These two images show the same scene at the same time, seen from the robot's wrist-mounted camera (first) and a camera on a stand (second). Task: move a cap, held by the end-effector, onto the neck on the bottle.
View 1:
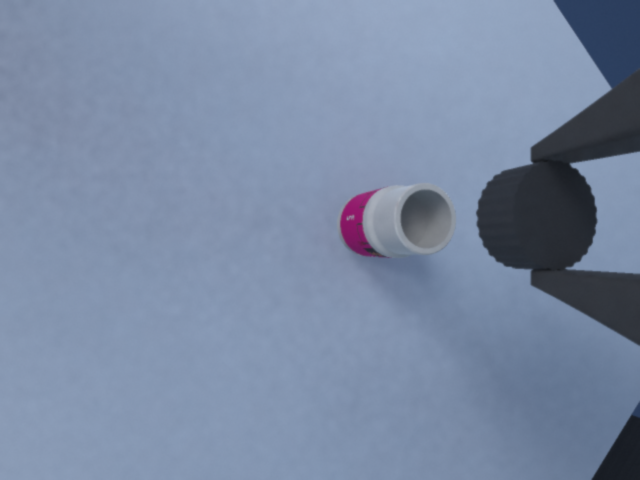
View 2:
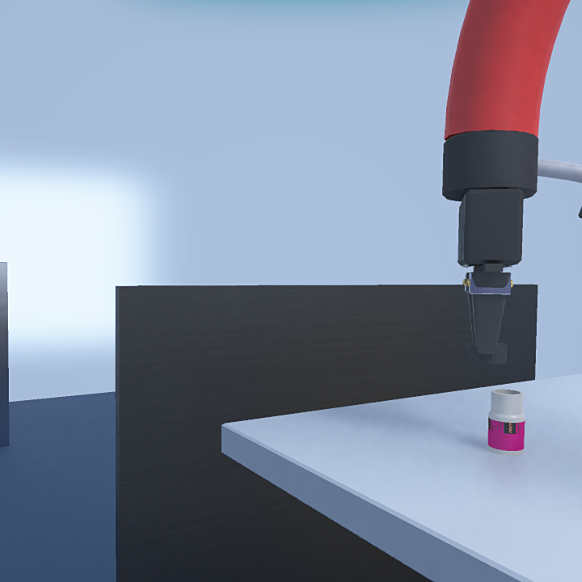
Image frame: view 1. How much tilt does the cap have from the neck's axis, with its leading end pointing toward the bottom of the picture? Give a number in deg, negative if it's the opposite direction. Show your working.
Leading end at (517, 218)
10 mm back along its center line: (543, 216)
If it were straight, that would be at (543, 216)
The difference has a component of 0.4 px toward the top of the picture
At about 3.5 px/mm, that's 0.4 / 3.5 = 0.1 mm
Its rear end leans asin(0.1 / 10) = 1° that way, so its leading end points toward the bottom of the picture
Final answer: 1

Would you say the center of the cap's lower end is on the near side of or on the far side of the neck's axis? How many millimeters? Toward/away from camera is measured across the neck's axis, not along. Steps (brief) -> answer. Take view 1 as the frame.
View 1: leading end at (517, 218), neck at (426, 218)
View 2: leading end at (487, 361), neck at (507, 391)
Let g be the gap along the axis, d the offset away from view 1's camera, and s the offset downward in view 1
s ≈ 2.5 mm
In view 1 it looks 27.0 mm out along the axis: 0.54 g + 0.84 d - 0.01 s = 27.0
In view 2 it looks 24.1 mm out along the axis: 0.98 g - 0.04 d + 0.18 s = 24.1
Solving: g = 24.8 mm, d = 16.2 mm
Final answer: Far side, 16.2 mm

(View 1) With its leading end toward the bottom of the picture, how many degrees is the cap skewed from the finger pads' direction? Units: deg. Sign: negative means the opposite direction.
1

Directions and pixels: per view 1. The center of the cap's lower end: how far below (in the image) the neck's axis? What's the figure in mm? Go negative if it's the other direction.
2.5
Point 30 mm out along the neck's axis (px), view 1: (485, 213)
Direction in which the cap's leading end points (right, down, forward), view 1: [-0.34, 0.02, 0.94]
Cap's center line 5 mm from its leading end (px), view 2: (487, 355)
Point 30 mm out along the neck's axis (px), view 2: (508, 355)
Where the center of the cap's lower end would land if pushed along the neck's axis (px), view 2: (486, 390)
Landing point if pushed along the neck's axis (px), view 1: (466, 222)

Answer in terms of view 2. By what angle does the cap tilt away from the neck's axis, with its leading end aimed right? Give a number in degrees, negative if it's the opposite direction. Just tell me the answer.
0

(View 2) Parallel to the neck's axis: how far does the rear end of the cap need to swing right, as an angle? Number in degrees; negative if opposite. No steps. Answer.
0
